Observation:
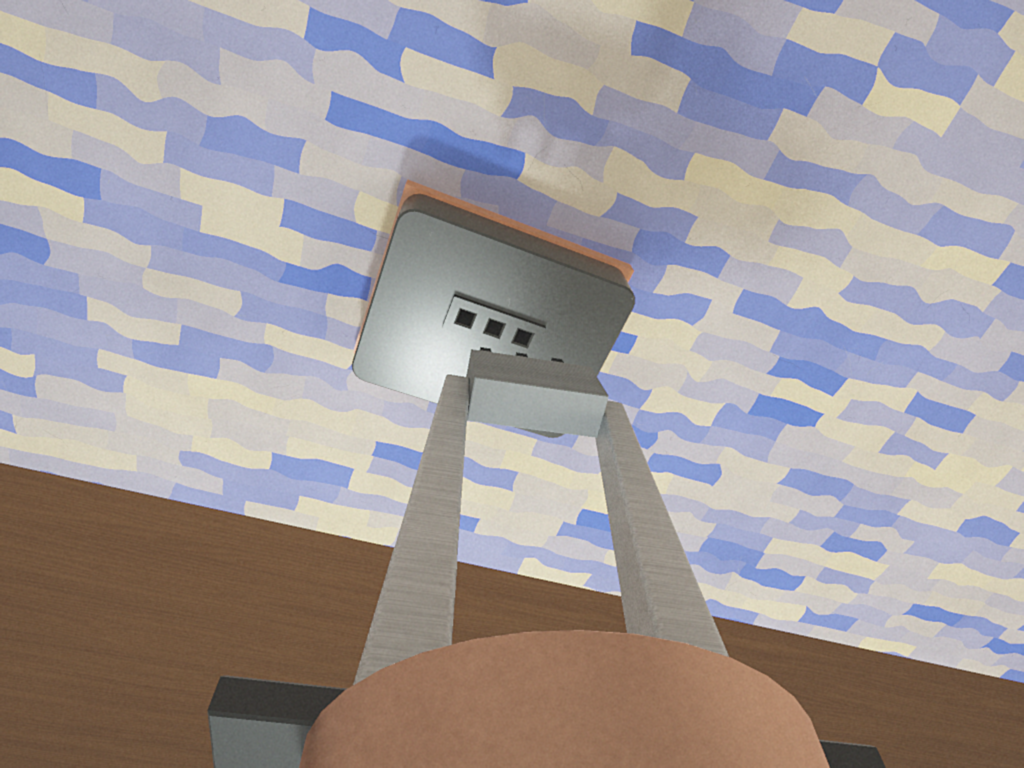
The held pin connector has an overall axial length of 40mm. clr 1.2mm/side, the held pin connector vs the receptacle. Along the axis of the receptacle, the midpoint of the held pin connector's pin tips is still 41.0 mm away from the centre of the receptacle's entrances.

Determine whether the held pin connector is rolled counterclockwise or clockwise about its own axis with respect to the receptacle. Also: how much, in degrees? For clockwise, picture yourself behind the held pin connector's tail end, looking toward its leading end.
Counterclockwise, 10°
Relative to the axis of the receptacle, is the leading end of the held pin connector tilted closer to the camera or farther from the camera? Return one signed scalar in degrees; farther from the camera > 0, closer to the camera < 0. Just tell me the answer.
8
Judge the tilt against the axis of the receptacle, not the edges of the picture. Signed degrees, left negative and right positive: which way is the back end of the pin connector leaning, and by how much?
+4°
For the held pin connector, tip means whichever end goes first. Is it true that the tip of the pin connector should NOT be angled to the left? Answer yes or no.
yes
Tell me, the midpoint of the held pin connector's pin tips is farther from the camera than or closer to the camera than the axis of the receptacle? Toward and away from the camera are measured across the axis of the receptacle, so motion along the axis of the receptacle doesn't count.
Closer
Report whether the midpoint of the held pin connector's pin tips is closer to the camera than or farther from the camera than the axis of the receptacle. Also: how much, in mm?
Closer, 8 mm
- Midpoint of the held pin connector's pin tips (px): [520, 358]
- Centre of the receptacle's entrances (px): [494, 328]
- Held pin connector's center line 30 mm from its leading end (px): [533, 394]
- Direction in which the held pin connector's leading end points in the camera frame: [-0.10, -0.37, 0.92]
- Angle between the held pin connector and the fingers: 14°
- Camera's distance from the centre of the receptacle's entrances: 24.9 cm
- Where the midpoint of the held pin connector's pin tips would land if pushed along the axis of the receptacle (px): [514, 307]
